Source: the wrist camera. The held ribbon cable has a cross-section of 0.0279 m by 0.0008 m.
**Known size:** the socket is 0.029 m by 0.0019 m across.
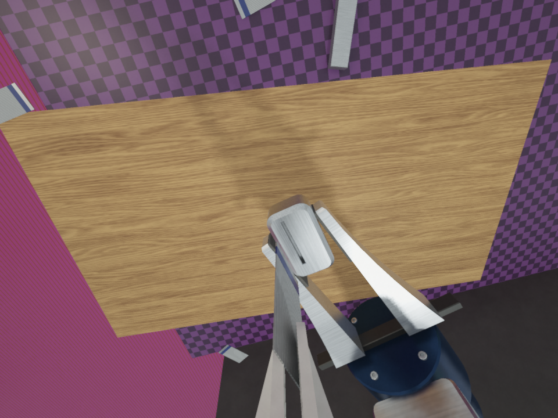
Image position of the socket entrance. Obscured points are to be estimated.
(293, 244)
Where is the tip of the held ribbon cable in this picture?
(287, 262)
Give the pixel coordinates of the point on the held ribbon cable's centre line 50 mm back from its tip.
(292, 366)
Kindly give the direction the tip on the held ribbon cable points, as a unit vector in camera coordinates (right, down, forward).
[0.00, -0.40, 0.92]
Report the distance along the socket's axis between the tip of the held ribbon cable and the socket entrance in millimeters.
7.9 mm
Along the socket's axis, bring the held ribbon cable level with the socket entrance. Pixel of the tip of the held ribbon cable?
(286, 253)
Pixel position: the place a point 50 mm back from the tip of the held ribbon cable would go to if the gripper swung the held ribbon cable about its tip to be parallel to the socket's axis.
(292, 366)
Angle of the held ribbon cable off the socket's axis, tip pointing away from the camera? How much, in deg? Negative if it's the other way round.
0
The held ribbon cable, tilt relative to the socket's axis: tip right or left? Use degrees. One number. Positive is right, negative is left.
0
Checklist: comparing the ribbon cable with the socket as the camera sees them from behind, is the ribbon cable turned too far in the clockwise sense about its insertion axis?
Yes
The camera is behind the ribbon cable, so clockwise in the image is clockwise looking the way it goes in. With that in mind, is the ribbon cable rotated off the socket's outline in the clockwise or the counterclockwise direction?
It's rotated off in the clockwise direction.
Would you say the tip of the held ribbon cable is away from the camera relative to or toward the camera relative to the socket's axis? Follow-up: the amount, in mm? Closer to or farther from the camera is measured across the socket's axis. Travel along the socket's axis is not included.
away, 6.0 mm
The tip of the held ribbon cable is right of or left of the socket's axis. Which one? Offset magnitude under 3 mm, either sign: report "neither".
left
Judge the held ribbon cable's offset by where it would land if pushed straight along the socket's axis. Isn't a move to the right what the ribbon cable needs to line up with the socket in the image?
Yes
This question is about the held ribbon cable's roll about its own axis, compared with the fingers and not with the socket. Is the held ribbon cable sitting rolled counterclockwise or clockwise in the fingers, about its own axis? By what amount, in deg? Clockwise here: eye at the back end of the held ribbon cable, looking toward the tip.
counterclockwise, 21 degrees
